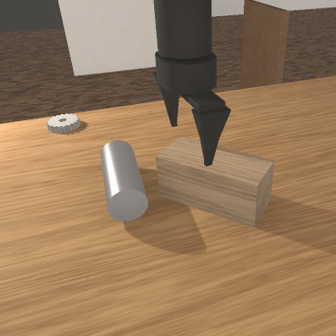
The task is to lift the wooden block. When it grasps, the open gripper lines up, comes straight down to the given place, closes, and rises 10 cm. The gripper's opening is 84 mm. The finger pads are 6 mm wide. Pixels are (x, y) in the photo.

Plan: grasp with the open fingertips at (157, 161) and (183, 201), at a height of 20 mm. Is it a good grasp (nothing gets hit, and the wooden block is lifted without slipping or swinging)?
No
